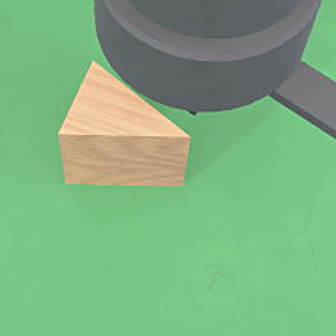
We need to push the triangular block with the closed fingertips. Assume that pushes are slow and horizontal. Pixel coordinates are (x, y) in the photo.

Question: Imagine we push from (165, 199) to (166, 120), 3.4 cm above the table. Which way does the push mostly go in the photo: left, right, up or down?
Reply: up

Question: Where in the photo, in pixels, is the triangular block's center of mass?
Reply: (114, 137)

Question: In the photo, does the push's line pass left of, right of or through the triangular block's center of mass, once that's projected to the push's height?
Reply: Right of it

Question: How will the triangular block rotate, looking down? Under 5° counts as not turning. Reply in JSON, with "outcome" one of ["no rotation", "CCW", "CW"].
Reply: {"outcome": "CCW"}
